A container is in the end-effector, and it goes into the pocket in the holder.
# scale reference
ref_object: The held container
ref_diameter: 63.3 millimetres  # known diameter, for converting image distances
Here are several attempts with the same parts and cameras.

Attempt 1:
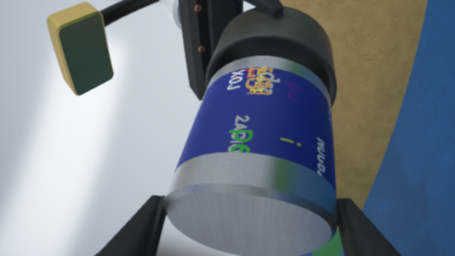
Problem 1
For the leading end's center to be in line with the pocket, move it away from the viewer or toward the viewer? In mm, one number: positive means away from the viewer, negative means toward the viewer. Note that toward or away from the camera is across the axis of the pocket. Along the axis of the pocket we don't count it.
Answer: 0.3
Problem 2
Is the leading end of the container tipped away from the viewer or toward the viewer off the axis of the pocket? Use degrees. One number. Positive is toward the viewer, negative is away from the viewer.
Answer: 0.0
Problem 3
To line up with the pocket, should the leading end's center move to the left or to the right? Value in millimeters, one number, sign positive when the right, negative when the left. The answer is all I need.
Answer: 0.2
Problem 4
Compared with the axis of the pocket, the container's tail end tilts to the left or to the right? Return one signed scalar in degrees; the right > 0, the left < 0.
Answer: 0.0

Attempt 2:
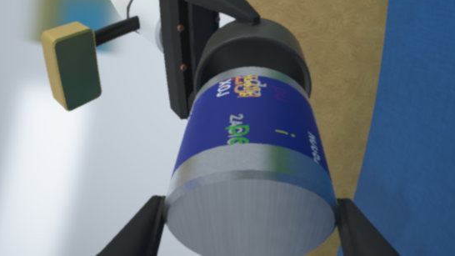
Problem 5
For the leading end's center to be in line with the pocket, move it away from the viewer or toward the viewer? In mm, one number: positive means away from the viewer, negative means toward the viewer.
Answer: 0.0
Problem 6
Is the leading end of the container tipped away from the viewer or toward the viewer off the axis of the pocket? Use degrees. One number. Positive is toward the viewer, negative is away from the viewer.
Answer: 0.0
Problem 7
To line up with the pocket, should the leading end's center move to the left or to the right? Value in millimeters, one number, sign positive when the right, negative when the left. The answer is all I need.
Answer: 0.0
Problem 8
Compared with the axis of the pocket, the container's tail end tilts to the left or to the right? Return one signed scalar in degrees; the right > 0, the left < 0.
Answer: 0.0

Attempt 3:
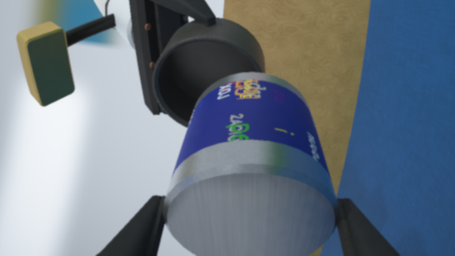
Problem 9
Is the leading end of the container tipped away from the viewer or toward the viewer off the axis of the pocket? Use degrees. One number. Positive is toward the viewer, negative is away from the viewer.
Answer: -5.4
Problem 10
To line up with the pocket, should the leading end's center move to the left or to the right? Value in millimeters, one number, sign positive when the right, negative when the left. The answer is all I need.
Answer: -27.3
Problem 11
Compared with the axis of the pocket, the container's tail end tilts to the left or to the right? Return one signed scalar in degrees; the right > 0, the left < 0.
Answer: -0.7

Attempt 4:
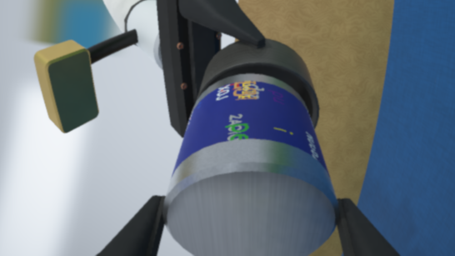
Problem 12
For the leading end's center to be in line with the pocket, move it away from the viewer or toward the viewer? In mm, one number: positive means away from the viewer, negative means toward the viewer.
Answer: 2.9
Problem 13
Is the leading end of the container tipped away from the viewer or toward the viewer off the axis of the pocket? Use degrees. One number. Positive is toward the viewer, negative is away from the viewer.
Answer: -5.0
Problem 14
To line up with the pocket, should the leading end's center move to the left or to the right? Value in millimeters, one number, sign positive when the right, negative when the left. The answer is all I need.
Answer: 3.9
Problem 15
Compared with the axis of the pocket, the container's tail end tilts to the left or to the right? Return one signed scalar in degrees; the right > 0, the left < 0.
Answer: 1.0

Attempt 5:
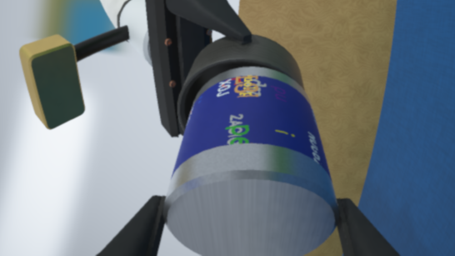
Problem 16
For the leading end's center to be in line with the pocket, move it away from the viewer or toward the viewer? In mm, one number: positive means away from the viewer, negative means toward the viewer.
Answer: 2.4
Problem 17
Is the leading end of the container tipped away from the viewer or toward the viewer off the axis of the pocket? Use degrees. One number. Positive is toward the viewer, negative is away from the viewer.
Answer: 0.0
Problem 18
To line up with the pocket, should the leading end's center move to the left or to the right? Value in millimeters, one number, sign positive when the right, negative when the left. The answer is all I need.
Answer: -5.3
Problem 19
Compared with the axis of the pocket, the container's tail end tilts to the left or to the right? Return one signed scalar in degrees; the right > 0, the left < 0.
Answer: 1.3
